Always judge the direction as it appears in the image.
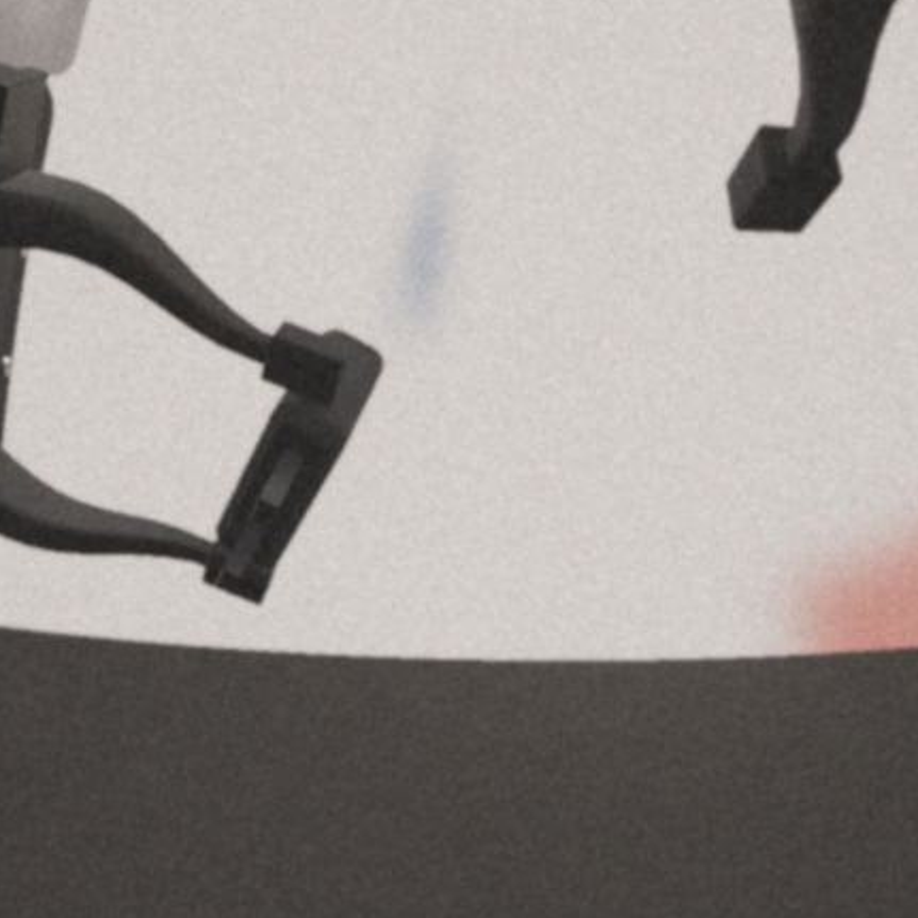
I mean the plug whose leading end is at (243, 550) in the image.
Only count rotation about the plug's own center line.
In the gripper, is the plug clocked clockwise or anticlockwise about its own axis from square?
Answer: clockwise
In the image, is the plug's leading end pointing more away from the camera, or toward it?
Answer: toward
